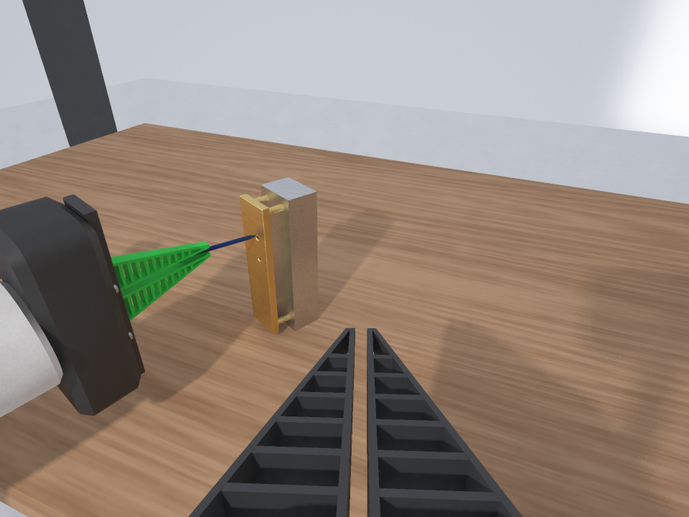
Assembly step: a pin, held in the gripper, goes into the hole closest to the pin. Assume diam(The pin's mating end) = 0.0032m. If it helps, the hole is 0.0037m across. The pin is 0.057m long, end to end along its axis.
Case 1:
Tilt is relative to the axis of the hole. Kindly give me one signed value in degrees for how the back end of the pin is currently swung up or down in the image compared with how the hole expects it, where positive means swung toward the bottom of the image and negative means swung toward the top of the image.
-3°

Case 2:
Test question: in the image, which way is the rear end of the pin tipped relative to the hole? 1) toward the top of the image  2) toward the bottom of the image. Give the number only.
1

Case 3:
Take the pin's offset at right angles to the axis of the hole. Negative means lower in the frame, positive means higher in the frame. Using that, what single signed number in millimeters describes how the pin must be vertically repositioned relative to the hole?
-2 mm
